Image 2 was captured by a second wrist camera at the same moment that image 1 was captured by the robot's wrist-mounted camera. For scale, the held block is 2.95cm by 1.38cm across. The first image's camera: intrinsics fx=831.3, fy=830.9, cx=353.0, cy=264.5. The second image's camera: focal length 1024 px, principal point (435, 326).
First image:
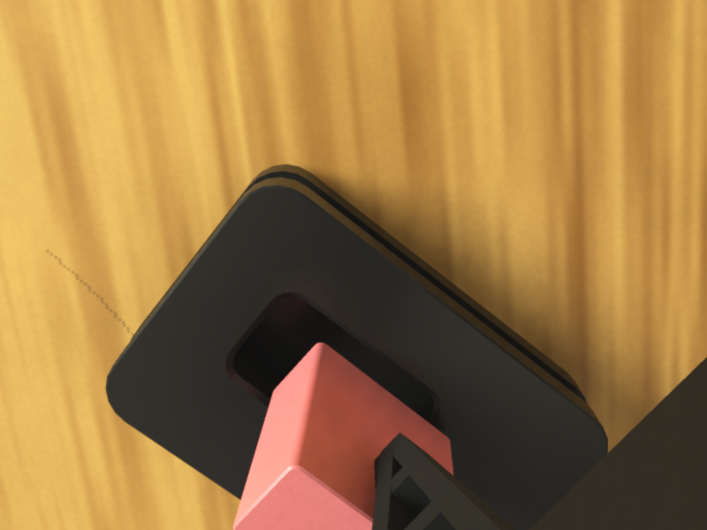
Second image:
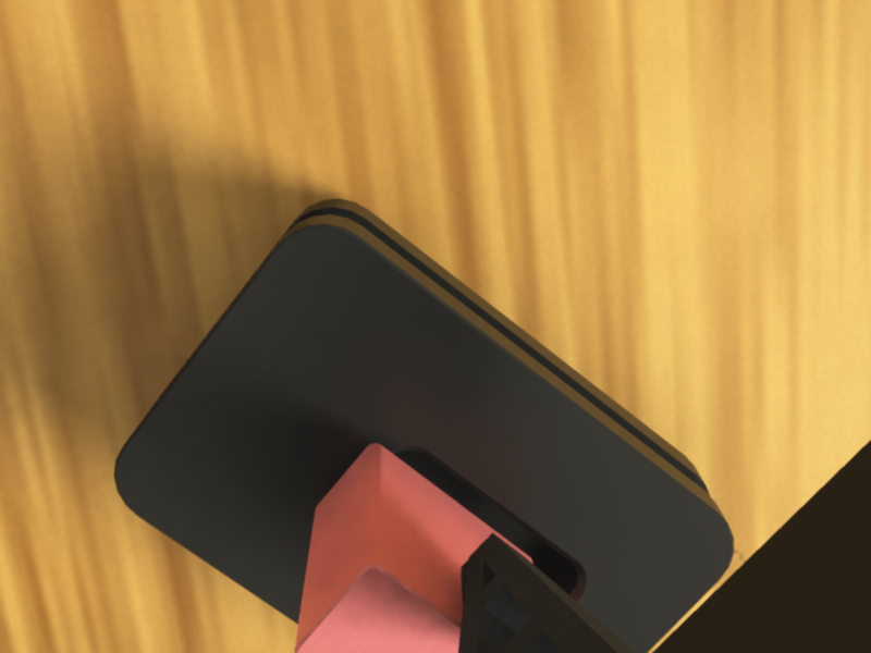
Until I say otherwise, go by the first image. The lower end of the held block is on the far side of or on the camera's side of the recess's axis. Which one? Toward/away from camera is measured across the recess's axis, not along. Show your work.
The first image: leading end at (362, 417), recess at (334, 387)
The second image: leading end at (424, 536), recess at (458, 556)
Let g be the gap along the axis, d the offset away from the first image's camera, and s the offset to the right in the first image
s ≈ 4.9 mm
In the first image it looks 4.9 mm out along the axis: 0.42 g + 0.9 d - 0.04 s = 4.9
In the second image it looks -2.9 mm out along the axis: 0.49 g - 0.87 d - 0.05 s = -2.9
Solving: g = 2.5 mm, d = 4.5 mm
Answer: Far side
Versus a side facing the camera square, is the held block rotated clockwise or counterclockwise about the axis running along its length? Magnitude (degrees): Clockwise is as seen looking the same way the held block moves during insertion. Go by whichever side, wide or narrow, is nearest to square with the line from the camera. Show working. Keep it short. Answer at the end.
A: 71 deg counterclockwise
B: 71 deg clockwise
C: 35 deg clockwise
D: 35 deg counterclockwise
Across its leading end, its midline runs from (294, 366) to (426, 466)
Square to the camera, that would run from (276, 409) to (448, 425)
So it's rolled about 35° clockwise
Answer: C
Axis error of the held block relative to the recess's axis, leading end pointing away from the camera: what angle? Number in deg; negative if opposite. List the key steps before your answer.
If it were straight, the held block would be seen about 27° from end-on
It's seen about 30° from end-on
Its back end leans 30 - 27 = 3° away from the camera, so its leading end points towards the camera
Answer: -3
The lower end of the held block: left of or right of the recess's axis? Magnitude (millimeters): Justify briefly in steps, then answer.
Leading end at (362, 417), recess at (334, 387)
Gap along the axis ≈ 2.4 mm
Pushed straight in, it lands at (361, 410)
Its miss has a component of 28.2 px right
Scale that way ≈ 5.76 px/mm
Offset = 28.2 / 5.76 = 4.9 mm
Answer: Right, 4.9 mm
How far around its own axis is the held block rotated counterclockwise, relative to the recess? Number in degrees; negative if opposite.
-1
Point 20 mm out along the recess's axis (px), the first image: (331, 444)
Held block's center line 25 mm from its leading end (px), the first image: (354, 506)
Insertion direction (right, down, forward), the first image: [0.00, -0.29, 0.96]
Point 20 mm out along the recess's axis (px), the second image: (462, 637)
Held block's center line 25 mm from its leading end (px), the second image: (434, 629)
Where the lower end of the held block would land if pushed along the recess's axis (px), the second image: (425, 528)
